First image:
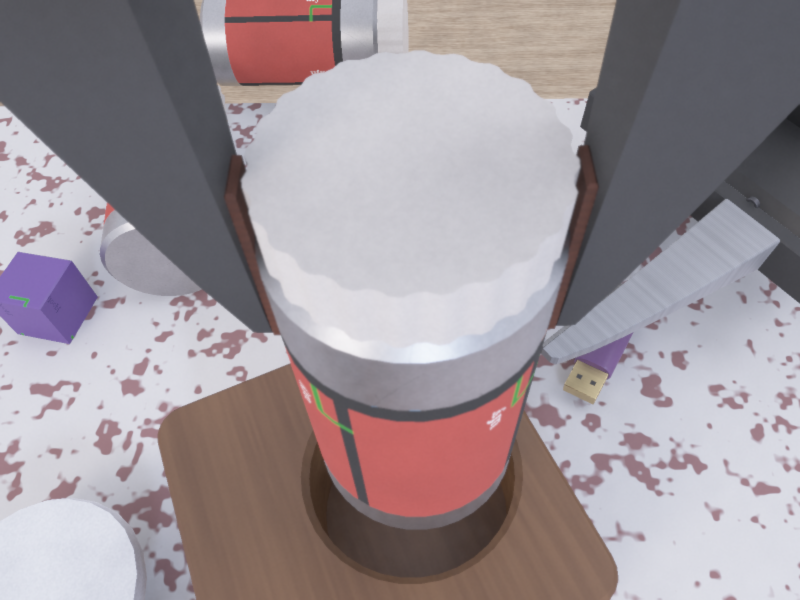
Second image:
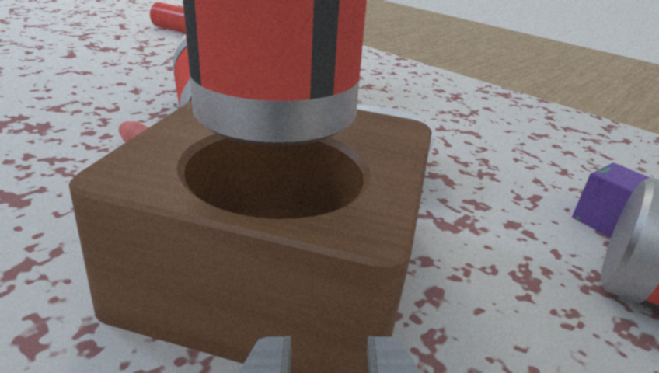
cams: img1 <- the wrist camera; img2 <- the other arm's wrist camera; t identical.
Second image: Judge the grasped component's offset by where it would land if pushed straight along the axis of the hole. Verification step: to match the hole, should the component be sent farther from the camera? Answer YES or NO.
YES

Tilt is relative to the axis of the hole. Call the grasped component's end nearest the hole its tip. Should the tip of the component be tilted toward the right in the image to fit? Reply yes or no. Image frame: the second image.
no

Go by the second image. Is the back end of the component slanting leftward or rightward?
It slants leftward.
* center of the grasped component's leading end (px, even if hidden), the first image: [416, 436]
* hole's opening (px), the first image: [410, 467]
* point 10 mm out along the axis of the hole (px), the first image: [409, 453]
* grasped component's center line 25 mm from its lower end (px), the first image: [415, 394]
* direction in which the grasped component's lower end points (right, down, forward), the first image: [0.03, 0.55, 0.84]
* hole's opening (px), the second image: [276, 165]
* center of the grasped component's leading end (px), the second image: [276, 114]
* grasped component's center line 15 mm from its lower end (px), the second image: [276, 63]
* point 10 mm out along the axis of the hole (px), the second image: [277, 136]
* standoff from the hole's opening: 18 mm
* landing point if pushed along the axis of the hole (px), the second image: [273, 168]
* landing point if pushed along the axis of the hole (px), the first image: [418, 464]

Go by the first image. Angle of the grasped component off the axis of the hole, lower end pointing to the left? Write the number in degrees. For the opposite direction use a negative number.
1

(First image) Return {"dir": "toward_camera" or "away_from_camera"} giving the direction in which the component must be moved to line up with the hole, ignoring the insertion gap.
{"dir": "toward_camera"}

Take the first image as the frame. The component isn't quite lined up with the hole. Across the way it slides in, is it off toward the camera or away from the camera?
away
